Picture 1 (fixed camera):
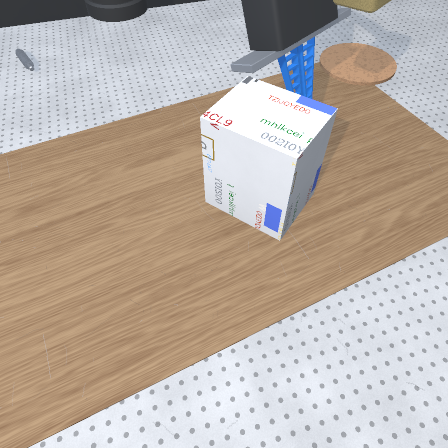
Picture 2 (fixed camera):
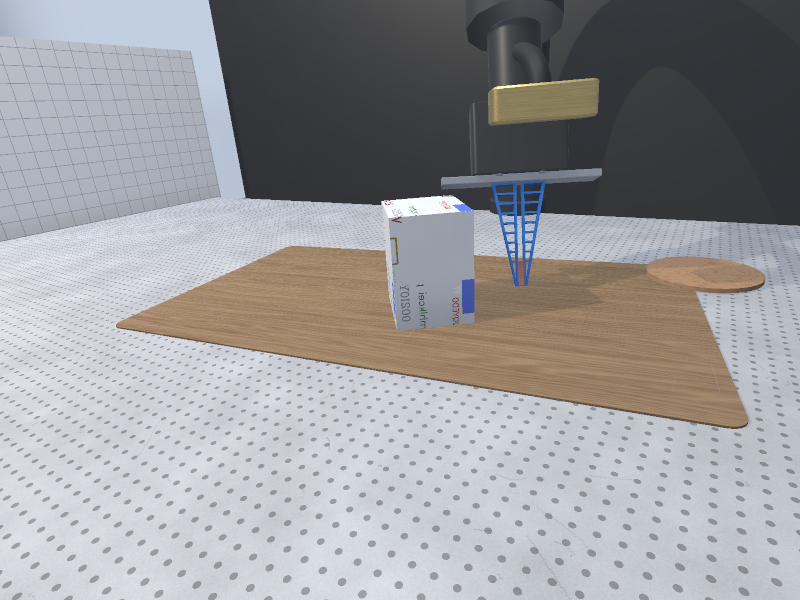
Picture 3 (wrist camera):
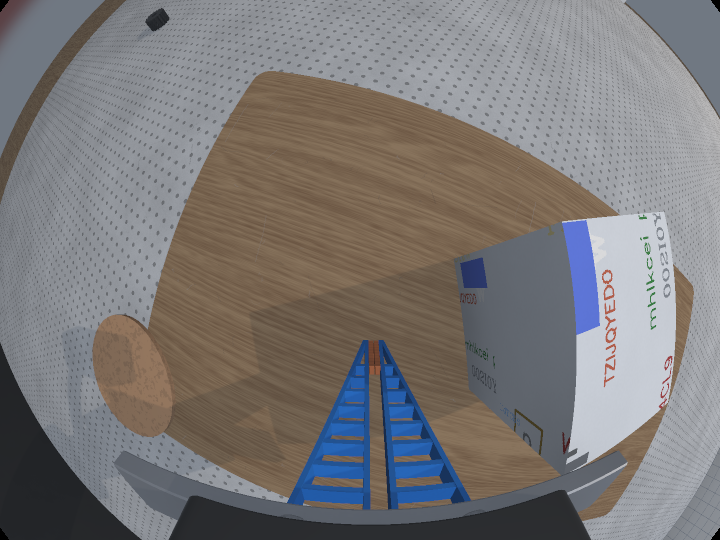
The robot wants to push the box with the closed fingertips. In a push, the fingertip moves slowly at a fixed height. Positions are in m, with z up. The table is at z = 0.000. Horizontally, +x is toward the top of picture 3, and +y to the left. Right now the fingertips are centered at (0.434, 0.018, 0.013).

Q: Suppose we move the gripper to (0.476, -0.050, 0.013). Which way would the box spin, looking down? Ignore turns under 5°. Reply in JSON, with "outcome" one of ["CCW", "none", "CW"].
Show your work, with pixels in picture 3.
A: The push goes from (373, 344) to (504, 255).
In picture 3, it goes mostly right.
The center of mass is at (559, 323). Projected to the push's height, it's at (523, 317).
The push's line passes above the center of mass.
Pushing right, above the center of mass, turns it clockwise.
Answer: {"outcome": "CW"}

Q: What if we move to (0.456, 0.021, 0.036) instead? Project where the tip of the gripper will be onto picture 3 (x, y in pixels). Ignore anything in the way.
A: (366, 300)
